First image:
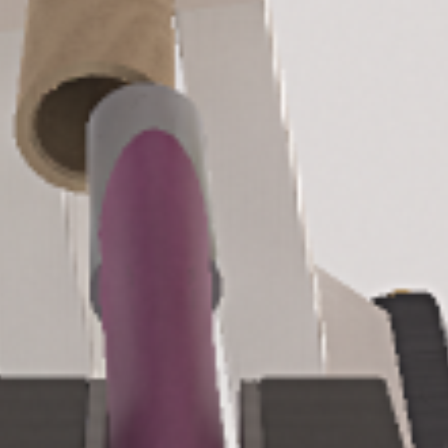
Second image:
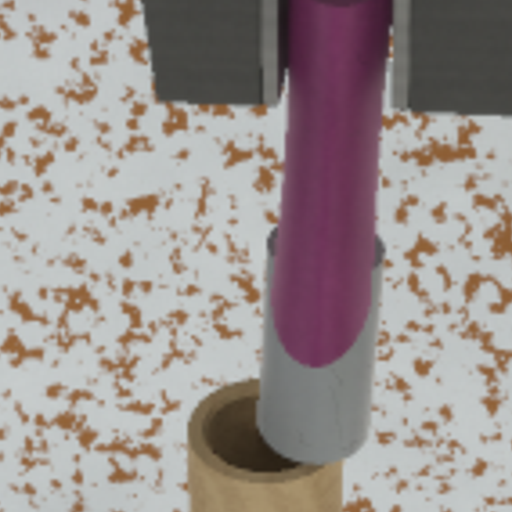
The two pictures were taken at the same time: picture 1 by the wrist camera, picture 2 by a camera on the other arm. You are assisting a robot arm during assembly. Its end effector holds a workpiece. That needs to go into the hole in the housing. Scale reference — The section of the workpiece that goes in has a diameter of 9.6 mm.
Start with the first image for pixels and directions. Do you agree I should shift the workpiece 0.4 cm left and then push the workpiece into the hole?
Not yet. Tilt the workpiece's tail end 2° left, pivoting on its tip. Then make that move, and guide it straight in.
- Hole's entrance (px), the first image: [95, 129]
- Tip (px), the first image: [145, 129]
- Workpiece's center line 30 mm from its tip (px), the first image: [164, 427]
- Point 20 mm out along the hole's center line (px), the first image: [88, 313]
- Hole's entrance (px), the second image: [265, 428]
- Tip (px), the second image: [313, 427]
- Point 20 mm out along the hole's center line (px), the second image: [266, 224]
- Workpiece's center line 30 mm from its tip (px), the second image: [335, 111]
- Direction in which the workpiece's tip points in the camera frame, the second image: [-0.04, 0.94, 0.34]
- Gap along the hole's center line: 0.0 cm
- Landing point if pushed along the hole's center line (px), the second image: [313, 430]
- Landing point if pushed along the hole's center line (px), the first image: [145, 126]

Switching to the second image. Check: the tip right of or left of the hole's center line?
Right

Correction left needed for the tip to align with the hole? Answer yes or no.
Yes

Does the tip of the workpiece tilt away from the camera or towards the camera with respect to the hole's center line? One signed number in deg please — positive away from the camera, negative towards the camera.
0
